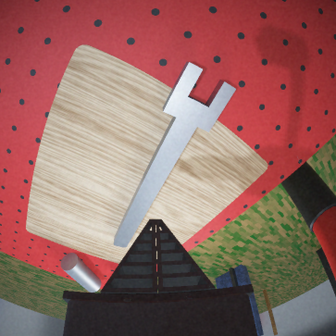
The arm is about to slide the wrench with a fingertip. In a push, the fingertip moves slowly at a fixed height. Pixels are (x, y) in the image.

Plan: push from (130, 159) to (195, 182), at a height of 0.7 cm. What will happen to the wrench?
It slides, and turns clockwise by about 25° (seen from above).
